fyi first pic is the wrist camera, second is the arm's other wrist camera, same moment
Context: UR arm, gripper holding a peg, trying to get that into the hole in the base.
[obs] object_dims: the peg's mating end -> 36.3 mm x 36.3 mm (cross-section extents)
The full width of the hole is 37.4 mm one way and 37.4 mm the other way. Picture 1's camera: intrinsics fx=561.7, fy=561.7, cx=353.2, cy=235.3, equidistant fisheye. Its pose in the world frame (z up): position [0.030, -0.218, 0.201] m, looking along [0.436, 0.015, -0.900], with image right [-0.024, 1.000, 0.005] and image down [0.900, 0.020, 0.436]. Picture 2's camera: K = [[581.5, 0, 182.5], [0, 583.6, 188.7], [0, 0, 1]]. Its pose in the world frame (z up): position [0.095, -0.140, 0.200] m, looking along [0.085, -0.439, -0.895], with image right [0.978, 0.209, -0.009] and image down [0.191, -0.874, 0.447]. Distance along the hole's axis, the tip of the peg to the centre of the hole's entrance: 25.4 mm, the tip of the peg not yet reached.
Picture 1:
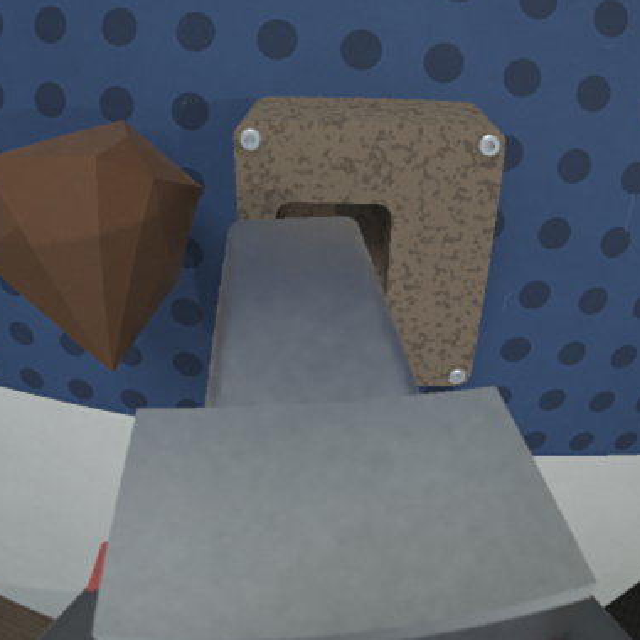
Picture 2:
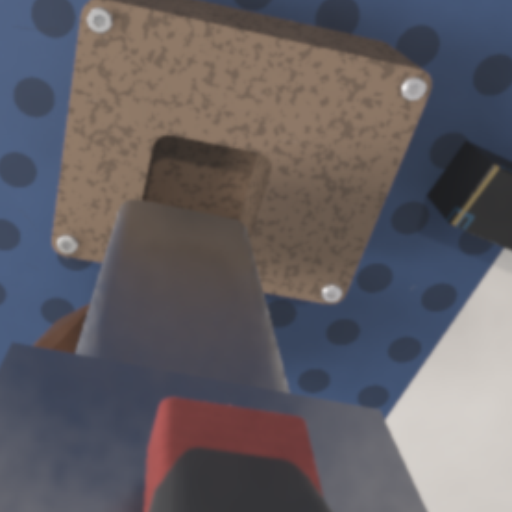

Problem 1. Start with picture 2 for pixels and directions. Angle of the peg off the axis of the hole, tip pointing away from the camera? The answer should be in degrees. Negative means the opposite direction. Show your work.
If it were straight, the peg would be seen about 34° from end-on
It's seen about 26° from end-on
Its back end leans 34 - 26 = 8° nearer to the camera, so its tip points further from the camera
Answer: +8
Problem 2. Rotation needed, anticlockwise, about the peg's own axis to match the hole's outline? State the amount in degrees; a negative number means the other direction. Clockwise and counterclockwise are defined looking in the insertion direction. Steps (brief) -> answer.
Across its tip, its midline runs from (114, 254) to (231, 277)
Matched to the hole, that would run from (114, 254) to (231, 277)
So it's rolled about 0°
Answer: 0
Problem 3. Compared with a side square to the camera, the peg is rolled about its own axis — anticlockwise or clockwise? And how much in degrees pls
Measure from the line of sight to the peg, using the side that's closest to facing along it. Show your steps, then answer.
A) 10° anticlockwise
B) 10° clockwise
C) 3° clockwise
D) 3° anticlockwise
Across its tip, its midline runs from (114, 254) to (231, 277)
Square to the camera, that would run from (113, 264) to (232, 268)
So it's rolled about 10° clockwise
Answer: B
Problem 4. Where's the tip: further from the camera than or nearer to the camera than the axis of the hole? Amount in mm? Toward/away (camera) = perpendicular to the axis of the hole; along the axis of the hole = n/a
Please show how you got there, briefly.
Picture 2: tip at (173, 266), hole at (202, 198)
Picture 1: tip at (294, 275), hole at (333, 255)
Let g be the gap along the axis, d the offset away from picture 2's camera, and s the offset to the right in picture 2
s ≈ -8.8 mm
In picture 2 it looks 19.0 mm out along the axis: 0.46 g + 0.89 d + 0.05 s = 19.0
In picture 1 it looks -10.7 mm across the axis (right is positive): -0.97 d + 0.25 s = -10.7
Solving: g = 25.3 mm, d = 8.8 mm
Answer: 8.8 mm further
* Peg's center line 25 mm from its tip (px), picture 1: (299, 323)
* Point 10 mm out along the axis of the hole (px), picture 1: (332, 269)
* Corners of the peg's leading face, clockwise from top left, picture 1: (231, 222), (354, 218), (352, 321), (240, 326)
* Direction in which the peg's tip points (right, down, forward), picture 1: [-0.14, -0.41, 0.90]
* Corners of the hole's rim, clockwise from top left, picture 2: (155, 131), (275, 156), (244, 257), (134, 236)
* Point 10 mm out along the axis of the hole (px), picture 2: (203, 213)
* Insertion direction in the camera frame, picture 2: [0.01, -0.45, 0.89]
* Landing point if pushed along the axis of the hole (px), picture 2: (175, 221)
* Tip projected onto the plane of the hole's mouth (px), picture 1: (301, 236)
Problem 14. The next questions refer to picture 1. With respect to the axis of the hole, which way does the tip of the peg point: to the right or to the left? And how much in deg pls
8° left
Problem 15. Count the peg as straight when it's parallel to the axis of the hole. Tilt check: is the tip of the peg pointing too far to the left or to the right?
left
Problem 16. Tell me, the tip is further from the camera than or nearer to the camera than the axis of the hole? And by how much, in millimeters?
5.6 mm nearer
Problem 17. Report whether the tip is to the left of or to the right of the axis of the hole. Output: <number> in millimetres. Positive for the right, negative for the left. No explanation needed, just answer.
-11.0
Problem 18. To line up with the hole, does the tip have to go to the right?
Yes
